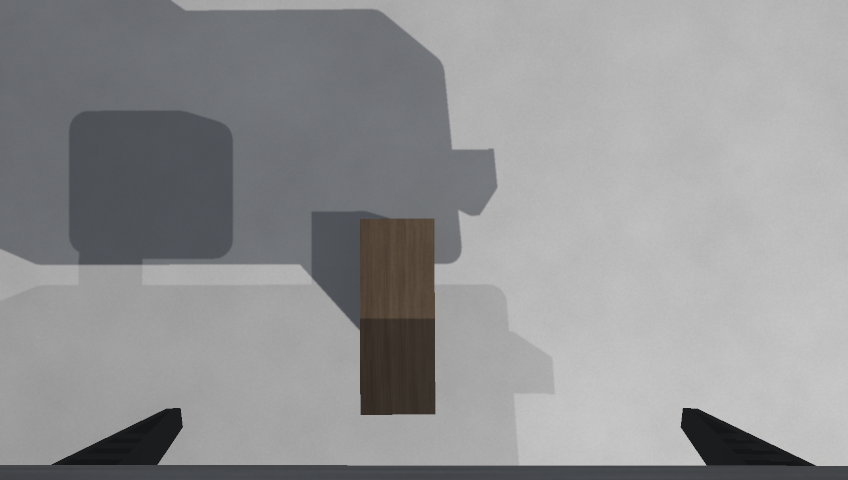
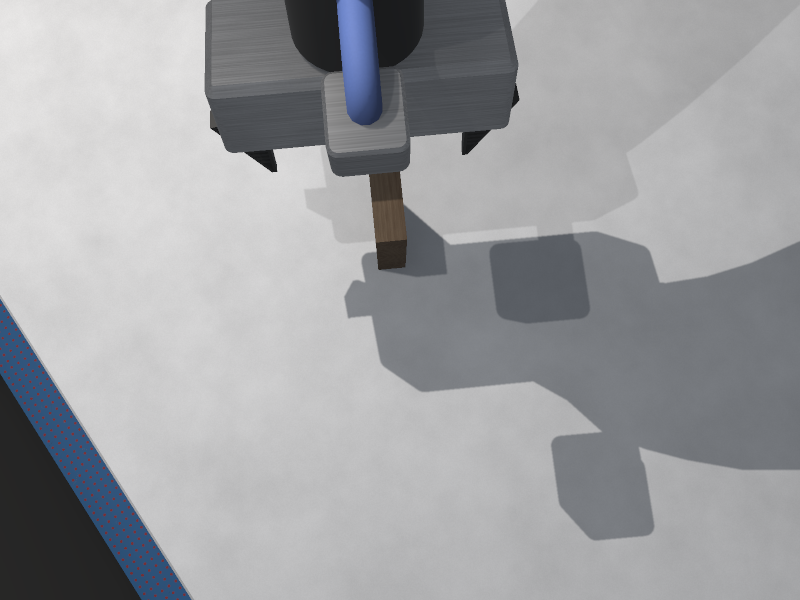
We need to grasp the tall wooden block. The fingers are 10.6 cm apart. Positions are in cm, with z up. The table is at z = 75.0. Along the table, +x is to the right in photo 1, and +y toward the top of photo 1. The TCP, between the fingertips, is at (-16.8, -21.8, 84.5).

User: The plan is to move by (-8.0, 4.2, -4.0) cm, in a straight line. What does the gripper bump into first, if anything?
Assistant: The tall wooden block
